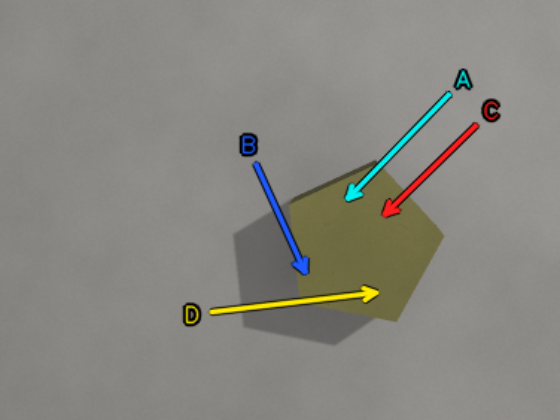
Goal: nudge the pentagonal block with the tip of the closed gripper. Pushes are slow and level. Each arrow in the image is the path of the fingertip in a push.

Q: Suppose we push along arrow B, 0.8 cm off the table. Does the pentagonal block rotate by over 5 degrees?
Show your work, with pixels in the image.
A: The push goes from [256, 164] to [305, 272].
In the image, it goes mostly down.
The center of mass is at [361, 240].
The push's line passes left of the center of mass.
Pushing down, left of the center of mass, turns it counterclockwise.
Answer: Yes.
